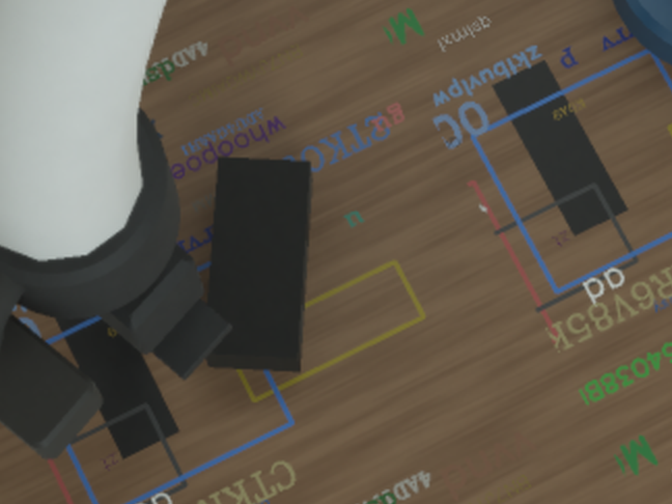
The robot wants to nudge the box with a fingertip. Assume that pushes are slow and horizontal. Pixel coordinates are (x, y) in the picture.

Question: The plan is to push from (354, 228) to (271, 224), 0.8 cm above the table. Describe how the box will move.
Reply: It slides, and turns counterclockwise by about 35° (seen from above).
